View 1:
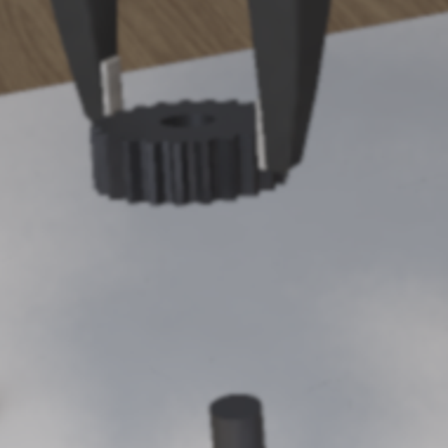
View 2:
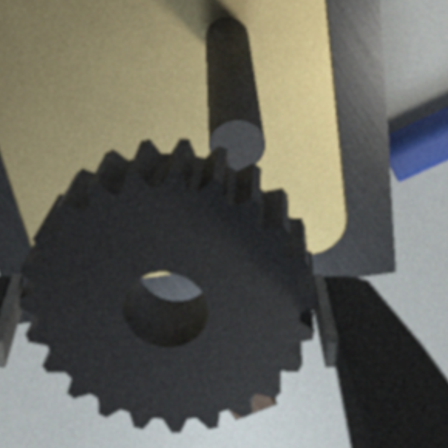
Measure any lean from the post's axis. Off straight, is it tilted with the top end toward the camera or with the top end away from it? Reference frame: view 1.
Top away
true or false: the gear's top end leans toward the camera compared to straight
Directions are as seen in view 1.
false
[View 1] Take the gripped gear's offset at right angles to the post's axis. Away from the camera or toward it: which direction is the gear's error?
Away from the camera.
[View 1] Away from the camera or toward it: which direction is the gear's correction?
Toward the camera.
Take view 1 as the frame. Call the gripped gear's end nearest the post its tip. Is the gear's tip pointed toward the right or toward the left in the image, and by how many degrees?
Toward the left, 2°
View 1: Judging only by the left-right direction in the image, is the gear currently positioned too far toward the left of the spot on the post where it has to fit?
Yes
